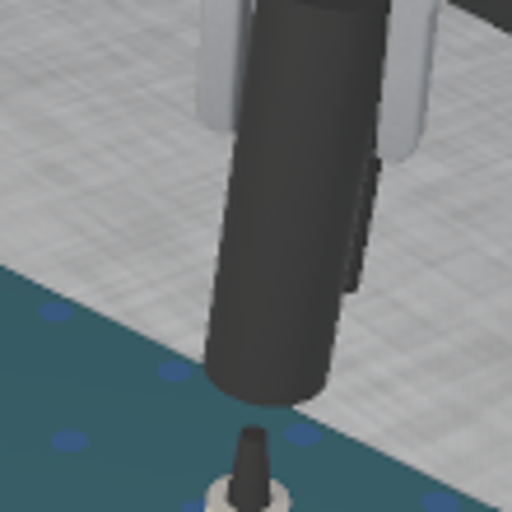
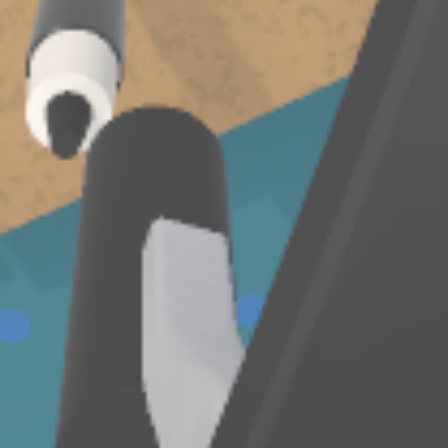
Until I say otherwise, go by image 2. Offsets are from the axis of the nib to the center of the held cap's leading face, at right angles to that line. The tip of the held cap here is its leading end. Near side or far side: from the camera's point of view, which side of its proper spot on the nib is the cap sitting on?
Far side
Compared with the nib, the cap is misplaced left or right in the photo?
Right
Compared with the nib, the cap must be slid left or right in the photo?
Left
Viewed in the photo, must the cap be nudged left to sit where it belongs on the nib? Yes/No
Yes
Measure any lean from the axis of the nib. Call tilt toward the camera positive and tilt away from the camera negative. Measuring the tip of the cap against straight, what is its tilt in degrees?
+4°
